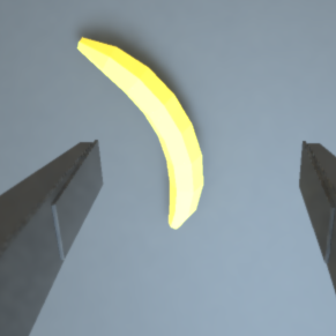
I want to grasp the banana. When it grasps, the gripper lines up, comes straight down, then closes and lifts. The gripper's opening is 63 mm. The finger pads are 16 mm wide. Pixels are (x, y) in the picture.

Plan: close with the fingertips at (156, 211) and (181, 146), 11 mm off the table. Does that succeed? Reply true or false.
false
